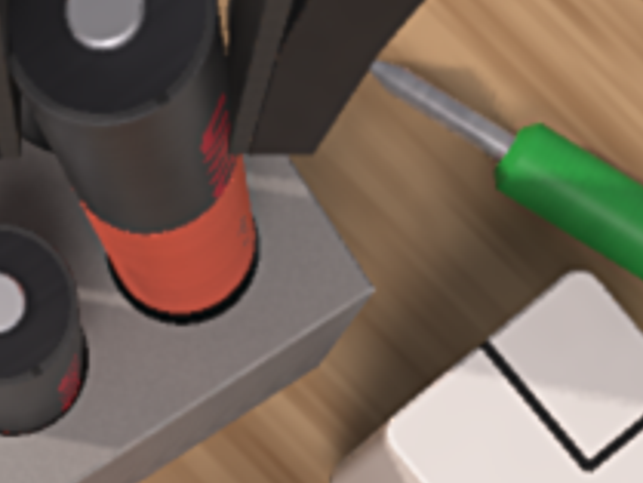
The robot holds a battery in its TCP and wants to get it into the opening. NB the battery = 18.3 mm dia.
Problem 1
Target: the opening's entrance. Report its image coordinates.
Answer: x=182, y=248
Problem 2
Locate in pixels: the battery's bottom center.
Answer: x=183, y=241
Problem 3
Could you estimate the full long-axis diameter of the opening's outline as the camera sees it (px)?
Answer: 155 px
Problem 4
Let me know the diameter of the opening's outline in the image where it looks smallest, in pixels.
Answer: 153 px
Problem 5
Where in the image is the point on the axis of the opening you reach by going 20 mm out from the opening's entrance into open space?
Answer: x=193, y=196
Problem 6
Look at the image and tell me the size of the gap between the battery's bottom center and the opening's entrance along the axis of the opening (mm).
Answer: 2.5 mm
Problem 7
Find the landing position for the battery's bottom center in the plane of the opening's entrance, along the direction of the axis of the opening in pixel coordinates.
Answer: x=182, y=247
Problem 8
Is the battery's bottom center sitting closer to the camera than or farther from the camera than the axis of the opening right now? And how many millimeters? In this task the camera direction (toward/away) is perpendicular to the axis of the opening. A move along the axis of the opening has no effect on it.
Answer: Farther, 0.1 mm
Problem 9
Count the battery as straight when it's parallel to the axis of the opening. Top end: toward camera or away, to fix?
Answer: away
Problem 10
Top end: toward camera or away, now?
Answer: toward
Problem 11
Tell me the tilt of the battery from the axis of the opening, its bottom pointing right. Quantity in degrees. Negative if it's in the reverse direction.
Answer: +9
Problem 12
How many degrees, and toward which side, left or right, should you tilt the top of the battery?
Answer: 9 degrees, right
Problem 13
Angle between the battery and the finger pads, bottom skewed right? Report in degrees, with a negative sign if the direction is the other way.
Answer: +9
